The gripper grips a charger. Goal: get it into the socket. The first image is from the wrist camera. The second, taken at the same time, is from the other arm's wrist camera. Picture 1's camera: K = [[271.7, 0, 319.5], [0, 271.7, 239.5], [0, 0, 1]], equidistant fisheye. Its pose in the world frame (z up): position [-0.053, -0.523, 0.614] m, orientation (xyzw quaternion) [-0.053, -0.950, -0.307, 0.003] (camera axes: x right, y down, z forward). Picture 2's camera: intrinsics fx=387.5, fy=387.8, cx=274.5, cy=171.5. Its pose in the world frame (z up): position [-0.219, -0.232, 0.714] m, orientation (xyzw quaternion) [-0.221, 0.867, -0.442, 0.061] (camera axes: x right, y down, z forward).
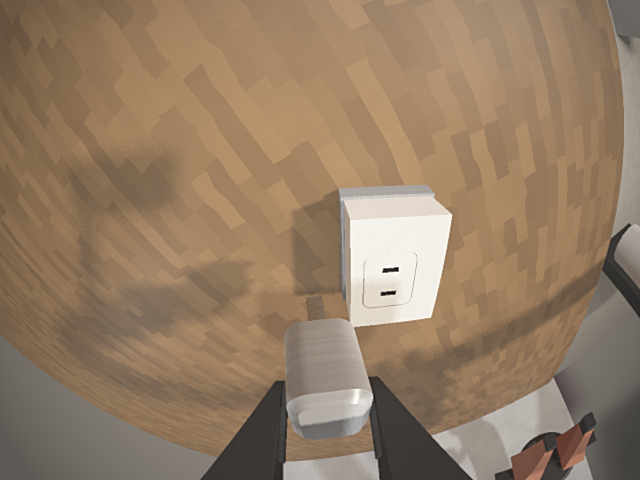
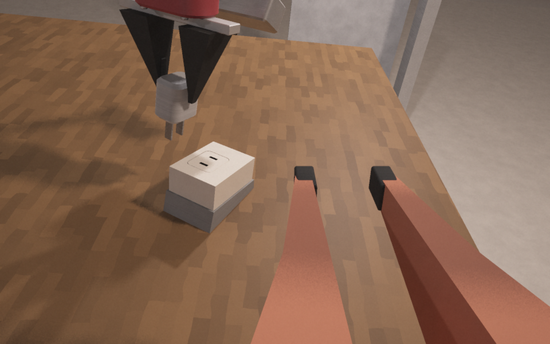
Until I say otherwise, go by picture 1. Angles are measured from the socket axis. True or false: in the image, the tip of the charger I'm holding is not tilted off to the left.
False
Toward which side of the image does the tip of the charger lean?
Left
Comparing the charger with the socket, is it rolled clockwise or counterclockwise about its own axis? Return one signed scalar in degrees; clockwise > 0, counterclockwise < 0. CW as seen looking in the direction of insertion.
1
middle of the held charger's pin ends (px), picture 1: (314, 309)
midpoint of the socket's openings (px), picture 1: (389, 282)
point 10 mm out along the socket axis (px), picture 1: (395, 296)
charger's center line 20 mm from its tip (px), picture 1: (320, 347)
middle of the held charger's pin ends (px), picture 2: (173, 136)
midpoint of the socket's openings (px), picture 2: (208, 161)
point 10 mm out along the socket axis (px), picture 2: (209, 149)
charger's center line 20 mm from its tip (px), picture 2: (175, 113)
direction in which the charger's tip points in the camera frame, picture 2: [-0.22, 0.82, 0.53]
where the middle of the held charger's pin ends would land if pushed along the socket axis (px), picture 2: (173, 148)
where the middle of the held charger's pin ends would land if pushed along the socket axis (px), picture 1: (314, 292)
